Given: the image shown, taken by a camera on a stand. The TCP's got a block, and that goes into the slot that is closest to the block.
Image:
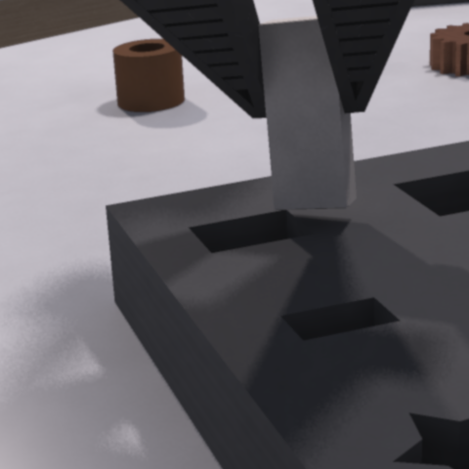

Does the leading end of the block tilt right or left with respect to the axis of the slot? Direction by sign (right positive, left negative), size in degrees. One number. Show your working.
Leading end at (315, 204)
30 mm back along its center line: (305, 75)
If it were straight, that would be at (312, 79)
The difference has a component of 6.5 px left
At about 4.53 px/mm, that's 6.5 / 4.53 = 1.4 mm
Its top leans asin(1.4 / 30) = 3° that way, so its leading end points right
=> 3
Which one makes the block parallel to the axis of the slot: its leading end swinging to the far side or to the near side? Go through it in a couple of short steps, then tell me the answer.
If it were straight, the block would be seen about 68° from end-on
It's seen about 78° from end-on
Its top leans 78 - 68 = 10° to the far side, so its leading end points to the near side
=> far side
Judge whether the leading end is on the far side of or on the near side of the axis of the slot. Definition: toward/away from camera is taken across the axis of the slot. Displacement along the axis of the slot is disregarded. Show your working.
Leading end at (315, 204), slot at (250, 230)
Gap along the axis ≈ 4.0 mm
Pushed straight in, it lands at (315, 220)
Its miss has a component of 7.1 px to the far side
Scale that way ≈ 1.64 px/mm
Offset = 7.1 / 1.64 = 4.3 mm
=> far side
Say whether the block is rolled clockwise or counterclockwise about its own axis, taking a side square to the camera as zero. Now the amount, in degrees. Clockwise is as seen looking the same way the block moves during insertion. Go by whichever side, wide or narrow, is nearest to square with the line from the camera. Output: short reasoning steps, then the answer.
Across its leading end, its midline runs from (280, 205) to (351, 203)
Square to the camera, that would run from (278, 208) to (352, 201)
So it's rolled about 16° clockwise
=> 16° clockwise
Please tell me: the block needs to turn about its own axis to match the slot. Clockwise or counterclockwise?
counterclockwise
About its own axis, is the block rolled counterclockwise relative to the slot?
no
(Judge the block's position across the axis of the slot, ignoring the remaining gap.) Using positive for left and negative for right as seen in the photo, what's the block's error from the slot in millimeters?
-15.2 mm
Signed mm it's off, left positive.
-15.2 mm
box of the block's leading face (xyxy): [274, 199, 356, 210]
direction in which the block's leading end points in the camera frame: [0.12, 0.96, 0.26]
